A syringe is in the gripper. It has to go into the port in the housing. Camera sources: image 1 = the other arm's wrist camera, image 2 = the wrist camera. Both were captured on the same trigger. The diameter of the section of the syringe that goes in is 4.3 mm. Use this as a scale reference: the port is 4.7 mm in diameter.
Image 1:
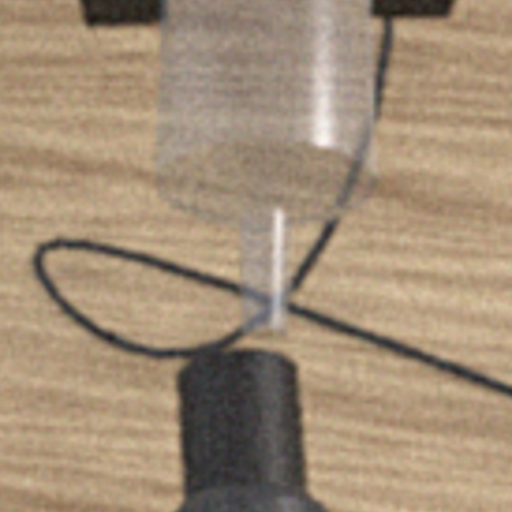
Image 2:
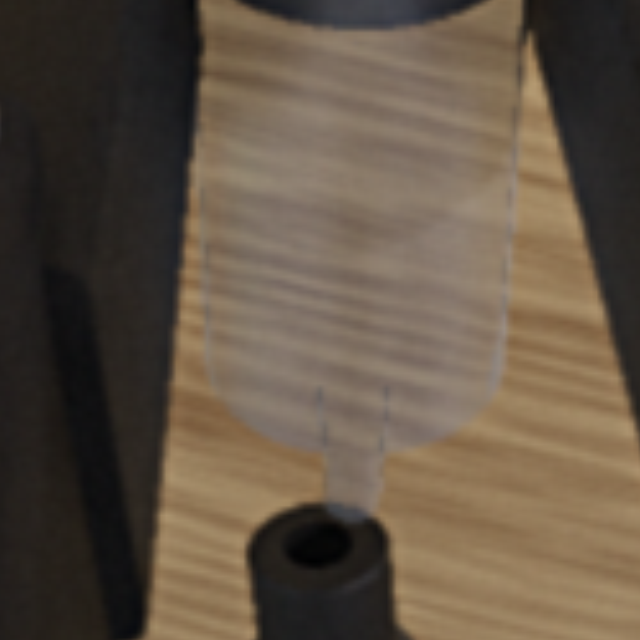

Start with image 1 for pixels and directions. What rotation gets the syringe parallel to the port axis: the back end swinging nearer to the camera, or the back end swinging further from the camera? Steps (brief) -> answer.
Tip at (265, 333)
20 mm back along its center line: (265, 108)
If it were straight, that would be at (248, 116)
The difference has a component of 7.3 px nearer to the camera
At about 5.99 px/mm, that's 7.3 / 5.99 = 1.2 mm
Its back end leans asin(1.2 / 20) = 3° that way, so its tip points further from the camera
Final answer: Further

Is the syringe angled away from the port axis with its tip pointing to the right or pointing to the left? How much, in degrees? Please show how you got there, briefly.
Tip at (265, 333)
20 mm back along its center line: (265, 108)
If it were straight, that would be at (248, 116)
The difference has a component of 17.8 px to the right
At about 11.95 px/mm, that's 17.8 / 11.95 = 1.5 mm
Its back end leans asin(1.5 / 20) = 4° that way, so its tip points to the left
Final answer: Left, 4°

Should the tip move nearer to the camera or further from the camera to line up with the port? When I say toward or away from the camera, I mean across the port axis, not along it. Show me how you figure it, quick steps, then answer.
Image 1: tip at (265, 333), port at (236, 367)
Image 2: tip at (352, 502), port at (318, 544)
Let g be the gap along the axis, d the offset away from image 1's camera, and s the offset to the right in image 1
s ≈ 2.4 mm
In image 1 it looks 2.5 mm out along the axis: 0.94 g - 0.34 d = 2.5
In image 2 it looks 2.6 mm out along the axis: 0.74 g + 0.67 d - 0.08 s = 2.6
Solving: g = 3.0 mm, d = 0.9 mm
Final answer: Nearer

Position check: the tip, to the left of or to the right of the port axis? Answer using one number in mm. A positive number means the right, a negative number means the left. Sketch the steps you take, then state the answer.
Tip at (265, 333), port at (236, 367)
Gap along the axis ≈ 3.0 mm
Pushed straight in, it lands at (268, 369)
Its miss has a component of 31.0 px to the right
Scale that way ≈ 12.85 px/mm
Offset = 31.0 / 12.85 = 2.4 mm
Final answer: 2.4
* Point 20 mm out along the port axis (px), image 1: (221, 144)
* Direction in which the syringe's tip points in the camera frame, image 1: [-0.01, 0.99, -0.11]
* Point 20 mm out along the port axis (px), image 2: (293, 300)
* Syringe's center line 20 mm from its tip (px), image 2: (356, 261)
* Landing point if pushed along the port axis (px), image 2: (355, 535)
